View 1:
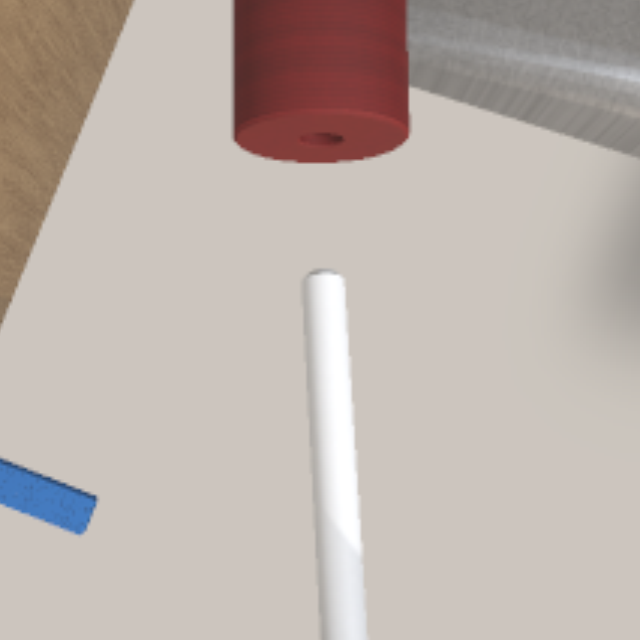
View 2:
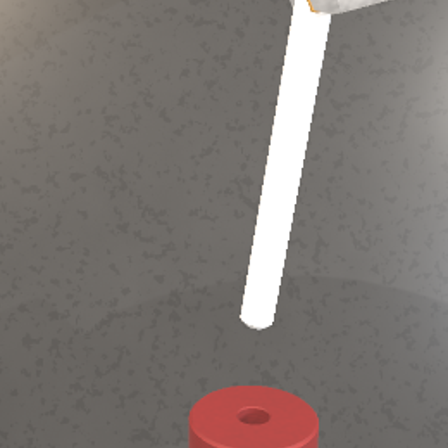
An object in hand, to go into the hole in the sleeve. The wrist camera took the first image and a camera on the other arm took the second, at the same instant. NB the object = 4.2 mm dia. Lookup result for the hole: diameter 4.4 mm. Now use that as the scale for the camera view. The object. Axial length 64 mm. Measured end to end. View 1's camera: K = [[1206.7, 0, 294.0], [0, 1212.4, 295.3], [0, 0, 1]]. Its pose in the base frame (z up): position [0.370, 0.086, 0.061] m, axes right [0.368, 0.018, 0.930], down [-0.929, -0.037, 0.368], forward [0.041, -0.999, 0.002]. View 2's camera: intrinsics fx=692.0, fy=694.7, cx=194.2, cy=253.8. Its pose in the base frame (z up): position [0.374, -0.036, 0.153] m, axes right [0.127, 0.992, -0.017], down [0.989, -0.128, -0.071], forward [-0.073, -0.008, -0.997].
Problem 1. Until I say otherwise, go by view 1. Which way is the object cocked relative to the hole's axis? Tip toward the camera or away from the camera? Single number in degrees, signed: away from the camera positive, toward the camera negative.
7.6
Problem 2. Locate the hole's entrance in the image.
[320, 140]
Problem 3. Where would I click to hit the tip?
[322, 273]
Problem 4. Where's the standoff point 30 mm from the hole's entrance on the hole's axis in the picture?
[324, 448]
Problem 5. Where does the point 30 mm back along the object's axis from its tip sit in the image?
[341, 593]
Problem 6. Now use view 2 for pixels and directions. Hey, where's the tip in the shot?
[255, 324]
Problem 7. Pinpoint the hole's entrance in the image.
[253, 415]
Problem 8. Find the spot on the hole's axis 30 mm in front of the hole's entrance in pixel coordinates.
[259, 196]
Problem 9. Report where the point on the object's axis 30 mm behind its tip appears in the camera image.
[298, 87]
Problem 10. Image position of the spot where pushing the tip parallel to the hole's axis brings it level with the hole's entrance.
[252, 415]
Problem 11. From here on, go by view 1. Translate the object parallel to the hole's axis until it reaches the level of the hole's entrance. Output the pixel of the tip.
[320, 140]
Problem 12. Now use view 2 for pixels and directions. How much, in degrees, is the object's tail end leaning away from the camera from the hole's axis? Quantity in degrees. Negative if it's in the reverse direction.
-1.3
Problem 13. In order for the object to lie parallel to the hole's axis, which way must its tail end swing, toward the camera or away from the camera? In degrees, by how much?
away, 1.3 degrees
